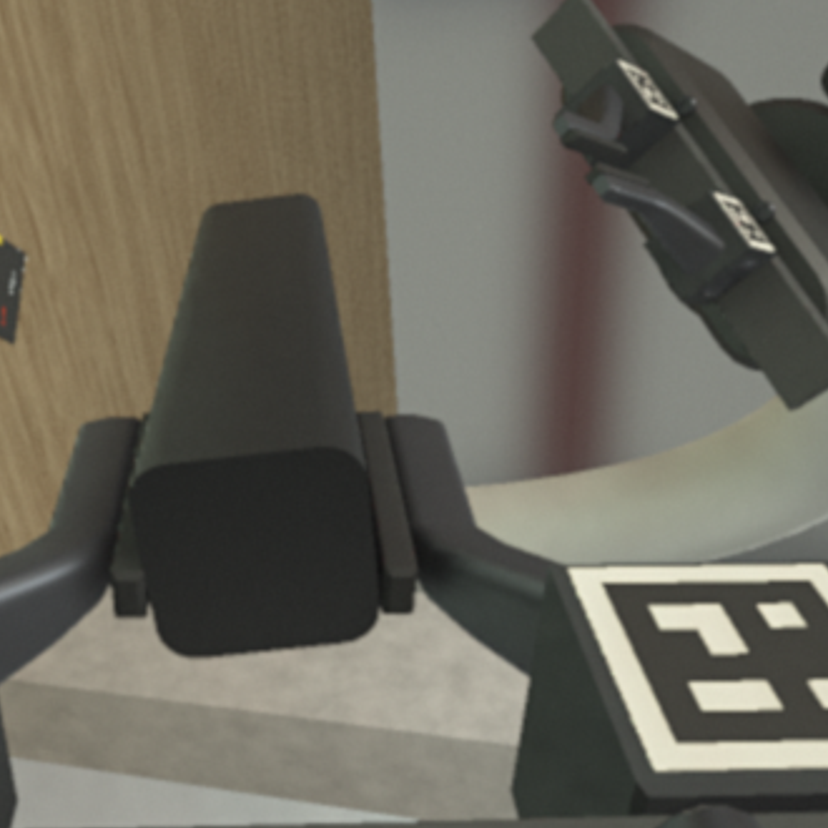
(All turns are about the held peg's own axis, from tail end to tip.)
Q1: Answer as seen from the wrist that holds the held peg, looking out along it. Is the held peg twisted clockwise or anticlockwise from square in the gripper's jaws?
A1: anticlockwise
